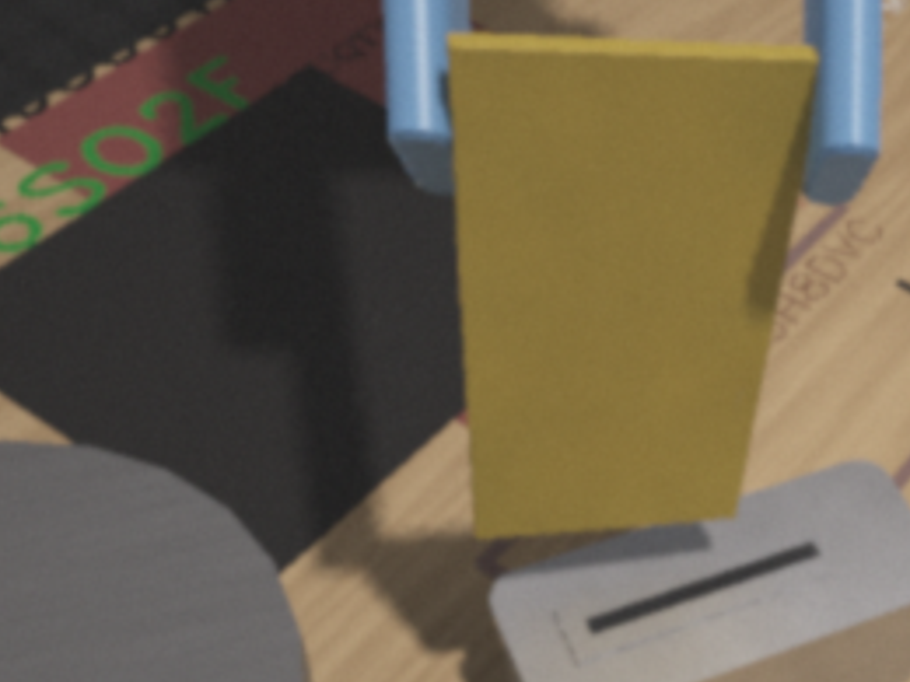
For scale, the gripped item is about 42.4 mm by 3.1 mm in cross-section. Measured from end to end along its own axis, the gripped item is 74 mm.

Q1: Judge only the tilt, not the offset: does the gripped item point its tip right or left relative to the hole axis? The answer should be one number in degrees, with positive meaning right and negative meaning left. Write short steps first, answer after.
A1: Tip at x=607, y=522
50 mm back along its center line: x=628, y=242
If it were straight, that would be at x=585, y=272
The difference has a component of 42.8 px right
At about 7.98 px/mm, that's 42.8 / 7.98 = 5.4 mm
Its top leans asin(5.4 / 50) = 6° that way, so its tip points left
Final answer: -6

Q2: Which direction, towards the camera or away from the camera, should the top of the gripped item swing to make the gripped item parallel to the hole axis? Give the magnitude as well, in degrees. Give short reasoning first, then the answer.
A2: Tip at x=607, y=522
50 mm back along its center line: x=628, y=242
If it were straight, that would be at x=585, y=272
The difference has a component of 34.3 px away from the camera
At about 5.48 px/mm, that's 34.3 / 5.48 = 6.3 mm
Its top leans asin(6.3 / 50) = 7° that way, so its tip points towards the camera
Final answer: 7° towards

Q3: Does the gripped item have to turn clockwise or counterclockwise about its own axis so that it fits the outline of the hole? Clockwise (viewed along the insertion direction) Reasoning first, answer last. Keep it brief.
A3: Across its tip, its midline runs from x=474, y=532 to x=733, y=512
Matched to the hole, that would run from x=480, y=550 to x=725, y=496
So it's rolled about 11° clockwise
Final answer: Counterclockwise

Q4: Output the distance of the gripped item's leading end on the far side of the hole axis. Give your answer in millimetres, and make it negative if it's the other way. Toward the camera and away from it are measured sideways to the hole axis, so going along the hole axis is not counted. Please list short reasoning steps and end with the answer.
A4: Tip at x=607, y=522, hole at x=705, y=586
Gap along the axis ≈ 12.3 mm
Pushed straight in, it lands at x=611, y=567
Its miss has a component of 21.2 px away from the camera
Scale that way ≈ 4.8 px/mm
Offset = 21.2 / 4.8 = 4.4 mm
Final answer: 4.4

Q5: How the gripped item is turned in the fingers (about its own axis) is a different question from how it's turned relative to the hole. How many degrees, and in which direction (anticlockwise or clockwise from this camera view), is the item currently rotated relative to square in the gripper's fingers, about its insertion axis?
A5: 12°, anticlockwise

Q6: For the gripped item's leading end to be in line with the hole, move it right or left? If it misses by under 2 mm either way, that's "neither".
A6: Right
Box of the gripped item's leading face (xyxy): [473, 506, 735, 539]
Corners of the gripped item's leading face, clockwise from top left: x=473, y=525, x=730, y=506, x=735, y=519, x=475, y=539
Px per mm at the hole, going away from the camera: 4.8
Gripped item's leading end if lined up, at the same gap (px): x=707, y=542
